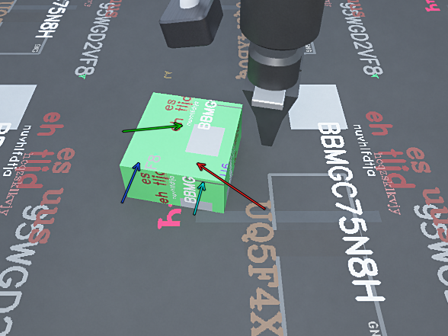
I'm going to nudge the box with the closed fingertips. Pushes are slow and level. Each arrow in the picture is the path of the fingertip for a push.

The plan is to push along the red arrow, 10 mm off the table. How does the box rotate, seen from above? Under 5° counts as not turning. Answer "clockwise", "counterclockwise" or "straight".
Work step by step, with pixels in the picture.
The push goes from [264, 208] to [198, 163].
In the picture, it goes mostly left.
The center of mass is at [186, 149]. Projected to the push's height, it's at [187, 157].
The push's line passes through the center of mass.
Pushing left, through the center of mass, slides it with almost no turn.
Answer: straight
